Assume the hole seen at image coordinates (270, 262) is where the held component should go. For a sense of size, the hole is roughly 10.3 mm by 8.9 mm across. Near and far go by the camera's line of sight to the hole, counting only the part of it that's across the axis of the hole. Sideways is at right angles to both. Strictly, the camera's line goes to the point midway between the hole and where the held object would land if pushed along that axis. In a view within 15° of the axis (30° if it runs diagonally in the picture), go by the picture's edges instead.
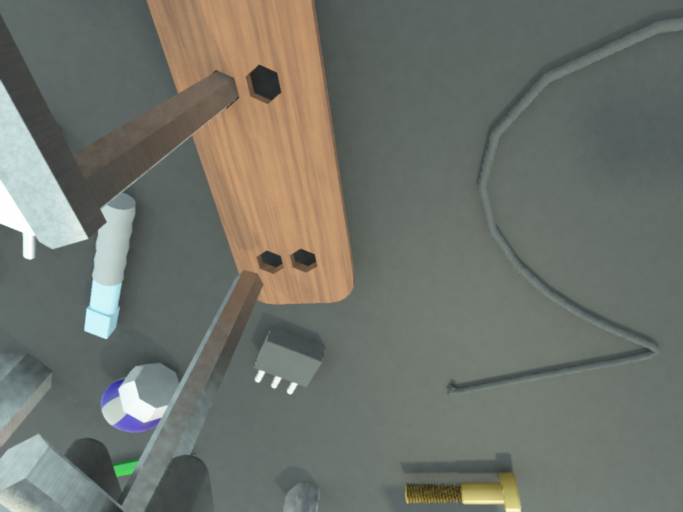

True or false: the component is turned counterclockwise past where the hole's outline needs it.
True
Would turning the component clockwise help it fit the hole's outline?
Yes.
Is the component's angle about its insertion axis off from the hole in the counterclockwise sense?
Yes.
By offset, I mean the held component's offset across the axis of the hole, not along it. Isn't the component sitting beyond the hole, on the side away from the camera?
Yes
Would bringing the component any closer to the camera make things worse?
No
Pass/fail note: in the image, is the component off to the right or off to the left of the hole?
Off to the left
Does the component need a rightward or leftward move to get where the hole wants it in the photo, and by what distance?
Rightward, 4 mm
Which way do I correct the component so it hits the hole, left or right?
right
